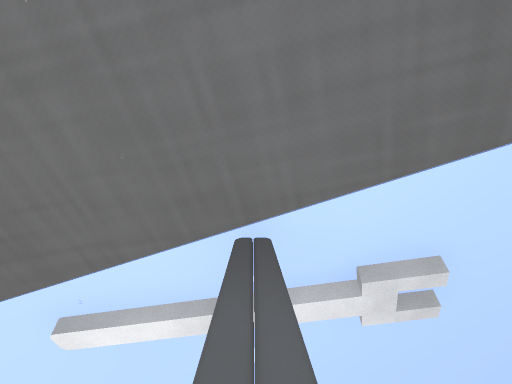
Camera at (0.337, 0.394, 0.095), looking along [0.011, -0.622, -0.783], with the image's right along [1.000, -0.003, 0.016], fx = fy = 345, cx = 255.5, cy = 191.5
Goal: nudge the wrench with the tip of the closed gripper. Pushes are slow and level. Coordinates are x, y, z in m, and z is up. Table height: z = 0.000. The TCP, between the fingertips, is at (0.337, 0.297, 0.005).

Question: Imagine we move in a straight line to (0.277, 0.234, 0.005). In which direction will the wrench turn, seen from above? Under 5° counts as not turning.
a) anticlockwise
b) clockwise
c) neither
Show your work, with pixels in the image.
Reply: The push goes from (253, 243) to (133, 334).
In the image, it goes mostly left.
The center of mass is at (255, 310).
The push's line passes above the center of mass.
Pushing left, above the center of mass, turns it counterclockwise.
Answer: a
